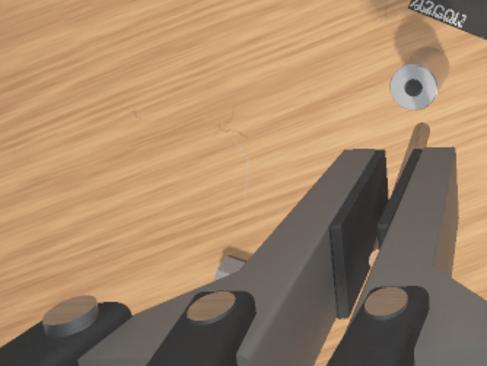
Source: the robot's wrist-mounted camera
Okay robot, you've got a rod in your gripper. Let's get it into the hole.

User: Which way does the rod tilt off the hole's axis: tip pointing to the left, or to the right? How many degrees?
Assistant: 5 degrees left
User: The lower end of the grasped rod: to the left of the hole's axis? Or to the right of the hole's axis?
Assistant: Right
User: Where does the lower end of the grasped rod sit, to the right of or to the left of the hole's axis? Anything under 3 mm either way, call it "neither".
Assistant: Right
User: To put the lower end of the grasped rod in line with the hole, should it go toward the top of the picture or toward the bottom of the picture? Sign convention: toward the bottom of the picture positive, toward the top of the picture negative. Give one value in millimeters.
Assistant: -9
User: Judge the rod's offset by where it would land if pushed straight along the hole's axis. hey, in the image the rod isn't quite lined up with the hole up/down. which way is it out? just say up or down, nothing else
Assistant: down
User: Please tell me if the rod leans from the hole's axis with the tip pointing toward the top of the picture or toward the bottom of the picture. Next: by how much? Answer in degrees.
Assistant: 0 degrees
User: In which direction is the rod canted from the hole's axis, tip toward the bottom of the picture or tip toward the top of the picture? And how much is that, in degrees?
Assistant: 0 degrees
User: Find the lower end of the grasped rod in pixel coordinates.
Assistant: (422, 130)
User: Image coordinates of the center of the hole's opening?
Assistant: (413, 87)
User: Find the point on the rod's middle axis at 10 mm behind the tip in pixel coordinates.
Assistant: (417, 144)
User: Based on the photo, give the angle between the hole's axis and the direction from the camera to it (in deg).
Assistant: 20
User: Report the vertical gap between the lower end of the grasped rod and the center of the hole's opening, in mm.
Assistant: 10
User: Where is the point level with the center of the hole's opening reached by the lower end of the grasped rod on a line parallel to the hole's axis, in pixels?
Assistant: (428, 117)
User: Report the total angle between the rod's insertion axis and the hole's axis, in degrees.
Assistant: 5
